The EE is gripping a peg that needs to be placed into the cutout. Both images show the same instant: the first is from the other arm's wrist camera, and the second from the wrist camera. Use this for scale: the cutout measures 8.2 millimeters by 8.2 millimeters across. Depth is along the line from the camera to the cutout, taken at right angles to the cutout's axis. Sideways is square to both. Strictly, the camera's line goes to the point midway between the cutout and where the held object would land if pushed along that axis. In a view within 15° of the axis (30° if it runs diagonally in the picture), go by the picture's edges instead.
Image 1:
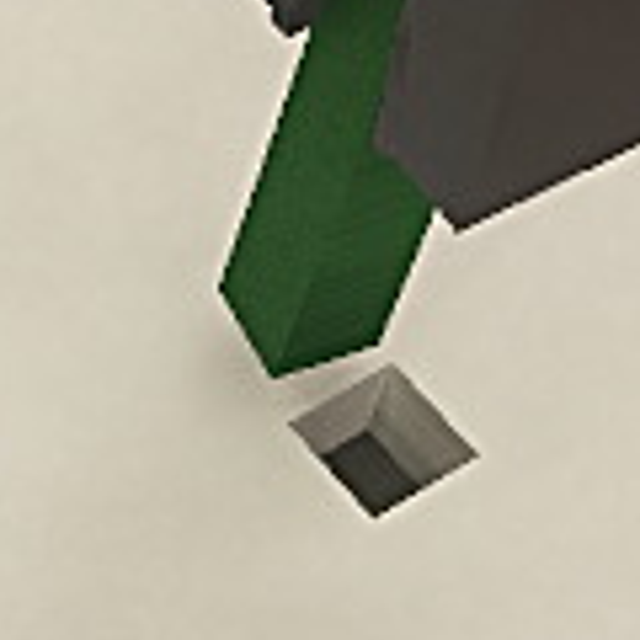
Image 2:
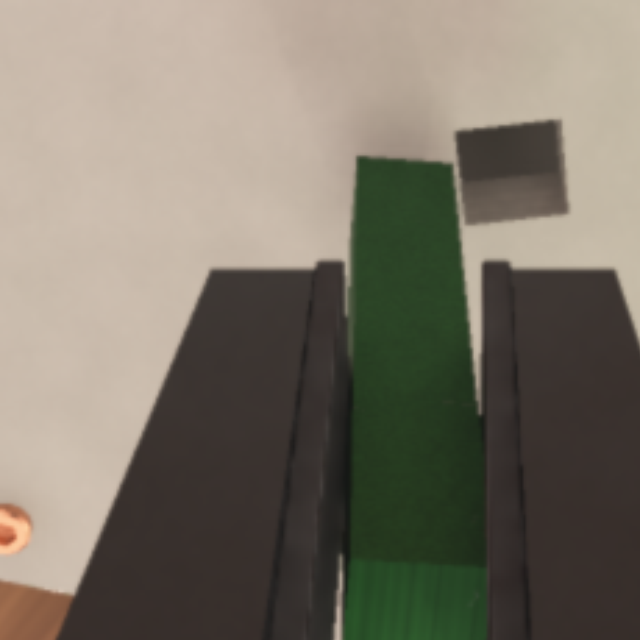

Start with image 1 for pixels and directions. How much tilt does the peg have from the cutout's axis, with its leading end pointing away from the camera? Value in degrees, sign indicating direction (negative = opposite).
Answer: -2
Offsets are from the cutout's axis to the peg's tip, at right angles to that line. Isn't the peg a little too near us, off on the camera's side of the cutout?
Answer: No
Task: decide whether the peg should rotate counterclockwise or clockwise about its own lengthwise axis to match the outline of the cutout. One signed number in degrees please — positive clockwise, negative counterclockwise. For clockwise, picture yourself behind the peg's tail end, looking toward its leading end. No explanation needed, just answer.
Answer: -12
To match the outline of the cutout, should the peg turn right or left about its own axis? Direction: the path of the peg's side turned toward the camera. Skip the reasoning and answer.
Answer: right
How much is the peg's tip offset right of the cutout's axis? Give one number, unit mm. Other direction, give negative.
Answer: -7.3
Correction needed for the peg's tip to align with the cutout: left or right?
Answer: right
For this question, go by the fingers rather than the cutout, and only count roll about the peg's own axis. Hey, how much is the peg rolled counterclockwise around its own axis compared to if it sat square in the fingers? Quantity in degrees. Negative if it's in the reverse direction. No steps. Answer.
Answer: -6
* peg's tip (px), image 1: [297, 317]
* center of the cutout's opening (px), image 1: [383, 439]
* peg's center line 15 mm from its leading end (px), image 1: [355, 170]
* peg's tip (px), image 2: [400, 203]
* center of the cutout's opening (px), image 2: [512, 173]
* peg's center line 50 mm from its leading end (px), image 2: [415, 589]
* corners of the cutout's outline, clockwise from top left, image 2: [454, 130], [561, 118], [569, 214], [465, 226]
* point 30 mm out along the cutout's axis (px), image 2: [546, 376]
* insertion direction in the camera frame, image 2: [-0.05, -0.46, 0.88]
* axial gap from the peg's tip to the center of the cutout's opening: 2.7 mm
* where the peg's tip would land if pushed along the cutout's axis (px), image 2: [400, 187]
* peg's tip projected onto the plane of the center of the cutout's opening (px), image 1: [289, 341]
